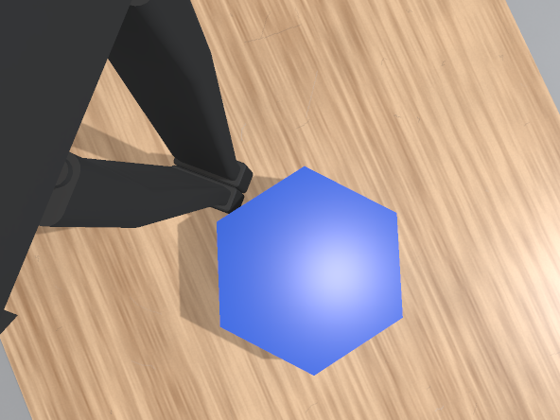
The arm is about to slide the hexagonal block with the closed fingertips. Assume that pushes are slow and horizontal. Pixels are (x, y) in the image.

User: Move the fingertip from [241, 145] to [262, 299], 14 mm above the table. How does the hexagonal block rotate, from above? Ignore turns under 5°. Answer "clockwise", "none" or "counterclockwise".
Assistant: counterclockwise
